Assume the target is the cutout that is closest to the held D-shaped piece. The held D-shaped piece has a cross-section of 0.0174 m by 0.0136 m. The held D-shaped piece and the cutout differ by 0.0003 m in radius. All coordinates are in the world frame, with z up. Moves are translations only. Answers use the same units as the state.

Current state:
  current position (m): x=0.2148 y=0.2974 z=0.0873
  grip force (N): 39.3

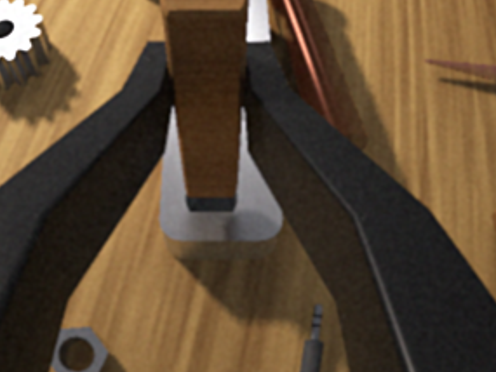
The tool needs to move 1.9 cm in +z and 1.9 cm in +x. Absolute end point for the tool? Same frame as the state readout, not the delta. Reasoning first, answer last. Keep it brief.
Now at x=0.2148 y=0.2974 z=0.0873
Move by x=0.0190 y=0.0000 z=0.0190
x: 0.2148 + 0.0190 = 0.2338
y: 0.2974 + 0.0000 = 0.2974
z: 0.0873 + 0.0190 = 0.1063
Answer: x=0.2338 y=0.2974 z=0.1063
